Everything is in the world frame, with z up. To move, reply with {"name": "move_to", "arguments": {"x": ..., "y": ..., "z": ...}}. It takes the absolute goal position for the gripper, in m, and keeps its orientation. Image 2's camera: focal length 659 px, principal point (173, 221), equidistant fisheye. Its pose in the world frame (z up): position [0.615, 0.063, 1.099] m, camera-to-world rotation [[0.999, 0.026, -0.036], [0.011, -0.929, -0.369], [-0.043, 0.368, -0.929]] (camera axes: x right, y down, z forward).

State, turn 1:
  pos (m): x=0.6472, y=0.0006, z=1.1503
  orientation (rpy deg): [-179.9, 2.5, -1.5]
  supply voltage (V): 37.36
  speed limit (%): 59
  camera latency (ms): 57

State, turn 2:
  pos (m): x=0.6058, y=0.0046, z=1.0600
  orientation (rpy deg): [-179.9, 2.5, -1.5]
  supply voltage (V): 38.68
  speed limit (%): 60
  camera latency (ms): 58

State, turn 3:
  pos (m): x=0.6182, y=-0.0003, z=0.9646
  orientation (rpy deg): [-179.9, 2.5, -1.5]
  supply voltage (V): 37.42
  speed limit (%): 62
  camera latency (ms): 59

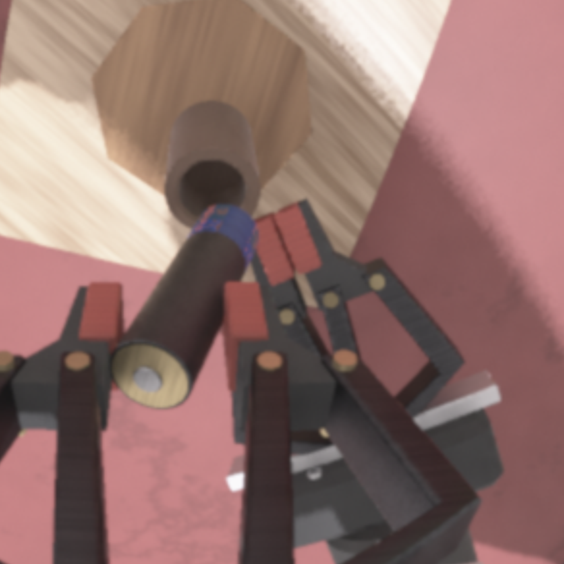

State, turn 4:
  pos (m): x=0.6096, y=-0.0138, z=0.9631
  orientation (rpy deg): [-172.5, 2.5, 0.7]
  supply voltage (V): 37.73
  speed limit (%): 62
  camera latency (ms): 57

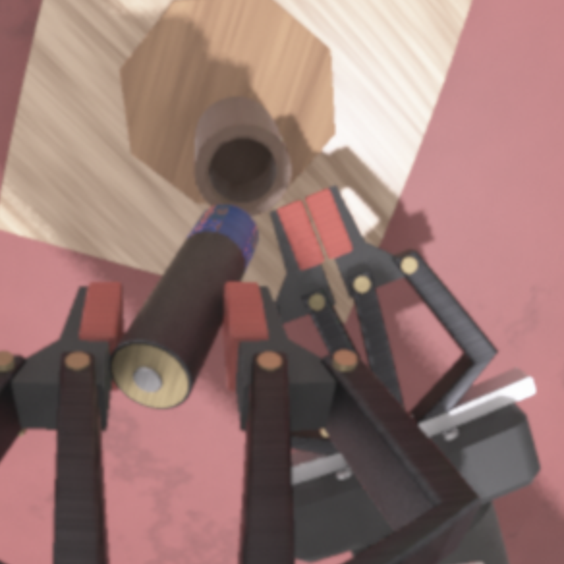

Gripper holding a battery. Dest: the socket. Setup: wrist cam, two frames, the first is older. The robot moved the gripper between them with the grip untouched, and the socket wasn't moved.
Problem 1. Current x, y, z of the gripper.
x=0.6096, y=-0.0138, z=0.9631
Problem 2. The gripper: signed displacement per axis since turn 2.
x=0.0038, y=-0.0184, z=-0.0969
